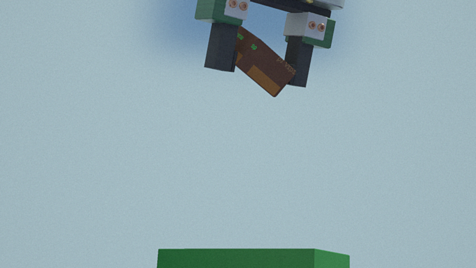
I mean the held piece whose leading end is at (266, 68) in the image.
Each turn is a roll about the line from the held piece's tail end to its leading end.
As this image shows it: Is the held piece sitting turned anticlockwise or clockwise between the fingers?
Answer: Clockwise
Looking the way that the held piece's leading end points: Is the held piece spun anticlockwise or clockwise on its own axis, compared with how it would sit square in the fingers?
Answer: Anticlockwise
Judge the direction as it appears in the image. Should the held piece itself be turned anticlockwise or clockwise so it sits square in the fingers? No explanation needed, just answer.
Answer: Anticlockwise
